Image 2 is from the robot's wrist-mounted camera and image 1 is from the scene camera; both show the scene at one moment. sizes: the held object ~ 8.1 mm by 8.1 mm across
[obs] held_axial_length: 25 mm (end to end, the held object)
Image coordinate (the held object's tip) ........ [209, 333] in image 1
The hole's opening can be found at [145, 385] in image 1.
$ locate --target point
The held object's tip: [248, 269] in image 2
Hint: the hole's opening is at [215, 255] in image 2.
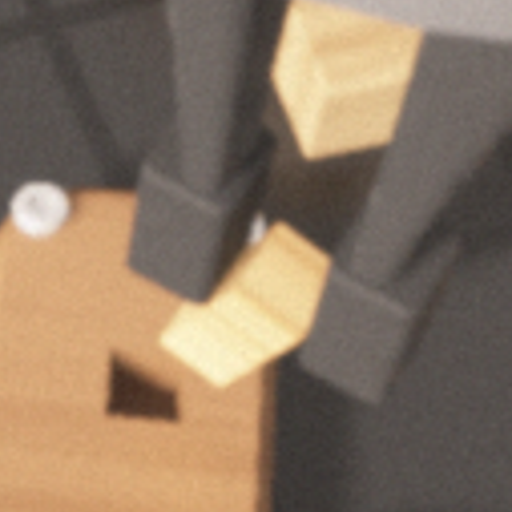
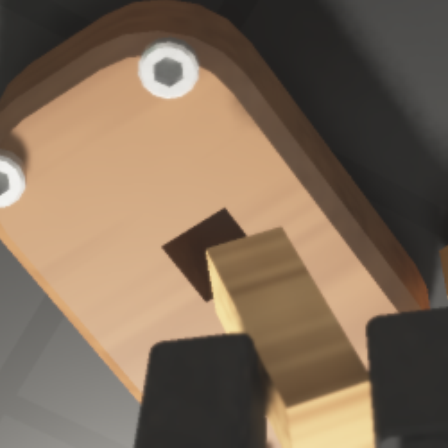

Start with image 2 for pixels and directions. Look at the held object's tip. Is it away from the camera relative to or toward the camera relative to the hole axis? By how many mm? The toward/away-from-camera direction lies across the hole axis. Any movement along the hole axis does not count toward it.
toward, 4.7 mm
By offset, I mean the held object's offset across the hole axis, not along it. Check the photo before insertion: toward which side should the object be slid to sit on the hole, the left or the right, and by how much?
The left, 3.6 mm
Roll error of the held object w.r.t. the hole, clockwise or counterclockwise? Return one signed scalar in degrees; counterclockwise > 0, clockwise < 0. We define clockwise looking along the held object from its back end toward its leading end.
-27
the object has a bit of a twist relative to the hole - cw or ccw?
cw
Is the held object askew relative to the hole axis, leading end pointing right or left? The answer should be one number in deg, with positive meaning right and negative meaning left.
-20
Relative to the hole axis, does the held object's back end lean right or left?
right
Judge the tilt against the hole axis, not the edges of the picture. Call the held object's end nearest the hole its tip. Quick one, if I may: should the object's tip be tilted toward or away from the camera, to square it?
Away
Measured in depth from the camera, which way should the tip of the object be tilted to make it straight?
Away from the camera
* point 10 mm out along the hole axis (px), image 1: [154, 342]
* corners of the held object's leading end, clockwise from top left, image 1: [199, 282], [259, 326], [220, 385], [159, 340]
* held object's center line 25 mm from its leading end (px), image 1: [290, 280]
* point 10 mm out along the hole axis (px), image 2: [210, 303]
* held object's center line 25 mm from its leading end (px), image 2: [333, 427]
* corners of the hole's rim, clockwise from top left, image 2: [160, 246], [224, 207], [269, 264], [206, 302]
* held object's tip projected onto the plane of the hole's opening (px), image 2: [251, 220]
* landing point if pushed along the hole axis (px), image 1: [198, 380]
